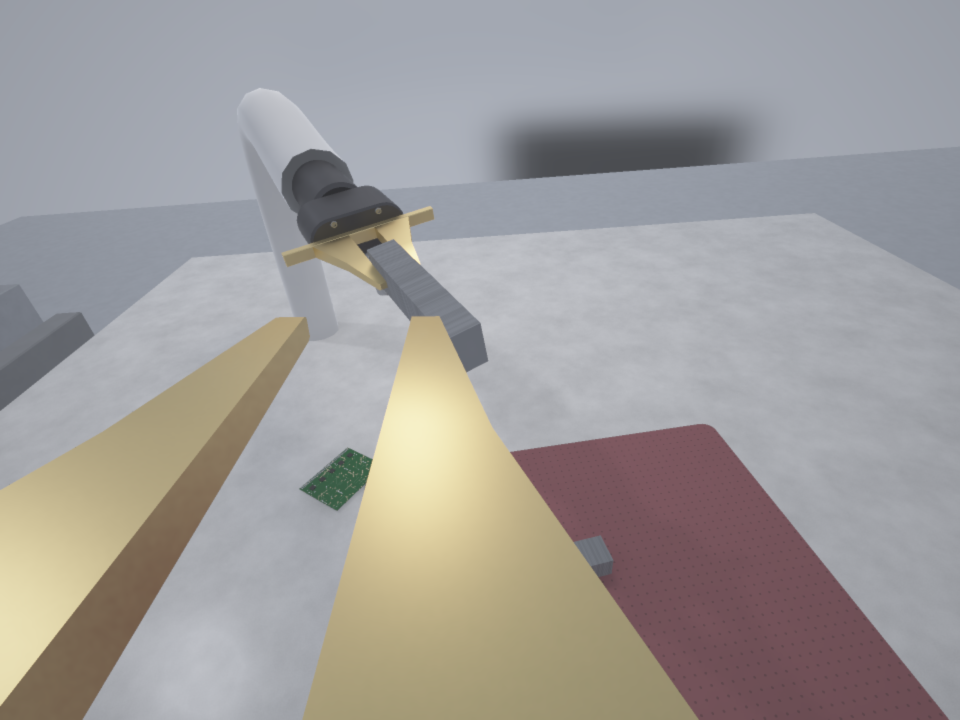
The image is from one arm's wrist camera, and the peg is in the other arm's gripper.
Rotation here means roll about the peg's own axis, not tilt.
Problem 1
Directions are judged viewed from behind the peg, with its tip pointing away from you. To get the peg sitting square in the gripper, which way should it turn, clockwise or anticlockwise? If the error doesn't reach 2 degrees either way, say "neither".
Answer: anticlockwise

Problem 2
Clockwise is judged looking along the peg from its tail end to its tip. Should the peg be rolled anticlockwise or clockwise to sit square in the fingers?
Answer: anticlockwise
